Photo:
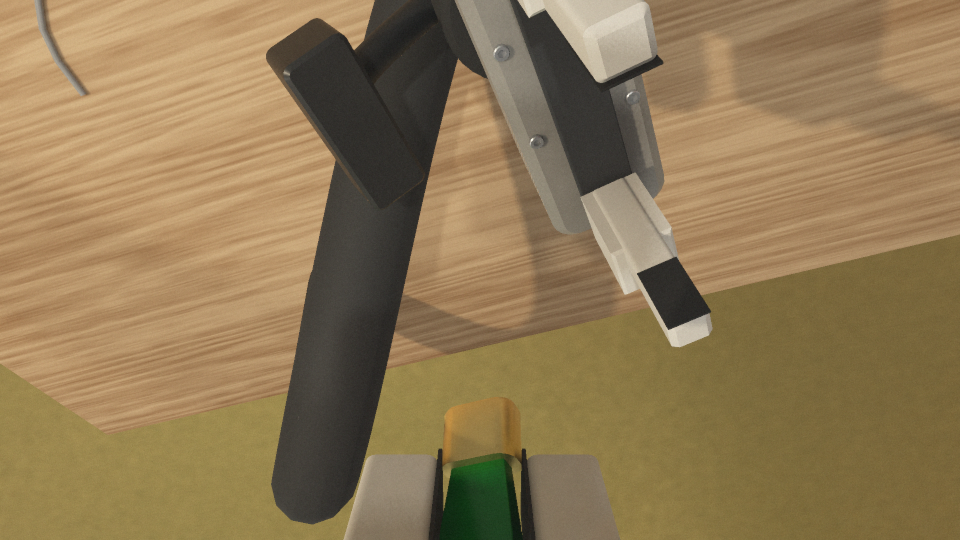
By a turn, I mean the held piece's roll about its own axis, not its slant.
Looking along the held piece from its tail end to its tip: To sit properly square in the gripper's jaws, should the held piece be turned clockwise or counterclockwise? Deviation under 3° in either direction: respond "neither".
clockwise
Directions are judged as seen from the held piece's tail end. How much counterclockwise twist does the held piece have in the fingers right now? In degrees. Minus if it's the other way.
24
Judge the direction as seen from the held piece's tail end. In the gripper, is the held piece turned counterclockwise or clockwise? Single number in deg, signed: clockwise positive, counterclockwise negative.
-24
